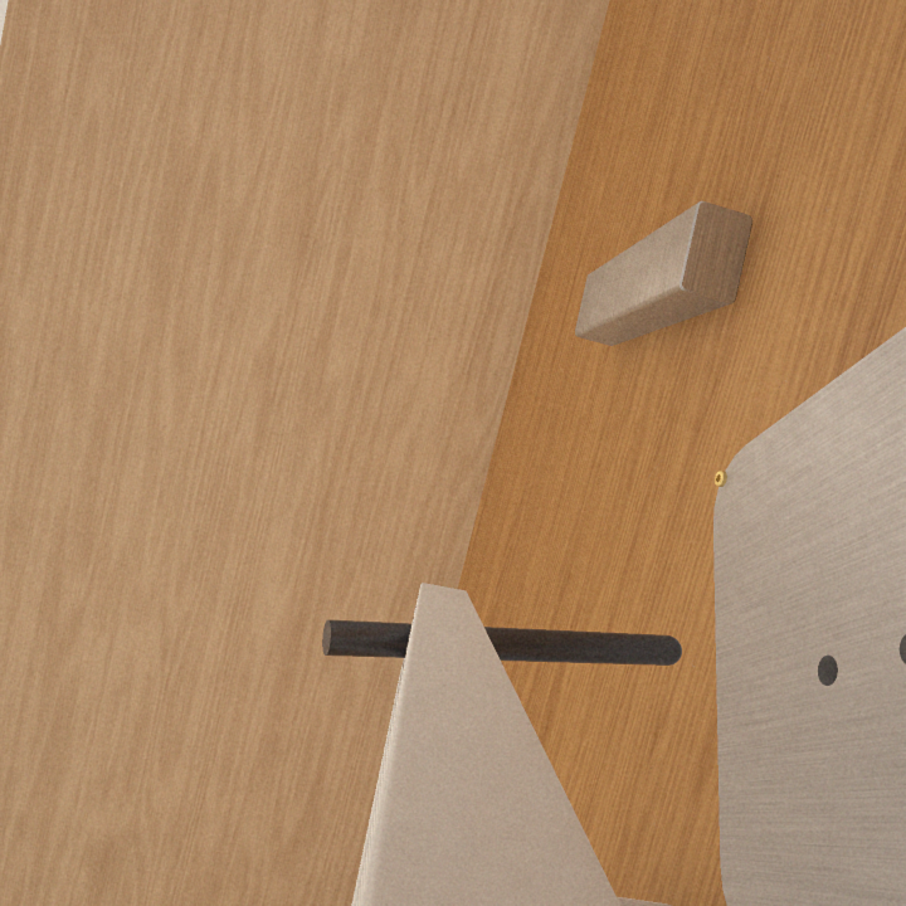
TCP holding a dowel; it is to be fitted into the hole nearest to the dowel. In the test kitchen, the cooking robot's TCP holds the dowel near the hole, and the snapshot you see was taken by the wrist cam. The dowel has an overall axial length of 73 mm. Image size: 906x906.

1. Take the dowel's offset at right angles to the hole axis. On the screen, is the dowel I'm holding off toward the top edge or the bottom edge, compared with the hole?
bottom
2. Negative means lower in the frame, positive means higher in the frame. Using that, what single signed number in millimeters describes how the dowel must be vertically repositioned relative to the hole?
+2 mm
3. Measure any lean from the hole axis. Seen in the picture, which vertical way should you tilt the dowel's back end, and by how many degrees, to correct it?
Up, 7°
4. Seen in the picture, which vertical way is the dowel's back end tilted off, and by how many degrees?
Down, 7°
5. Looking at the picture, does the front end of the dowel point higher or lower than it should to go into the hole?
higher
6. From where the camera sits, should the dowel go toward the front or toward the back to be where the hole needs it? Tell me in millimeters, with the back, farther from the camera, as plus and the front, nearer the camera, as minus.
-1 mm
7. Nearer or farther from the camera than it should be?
farther
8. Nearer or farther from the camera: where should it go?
nearer
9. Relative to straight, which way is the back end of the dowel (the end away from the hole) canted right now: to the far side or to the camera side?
Camera side
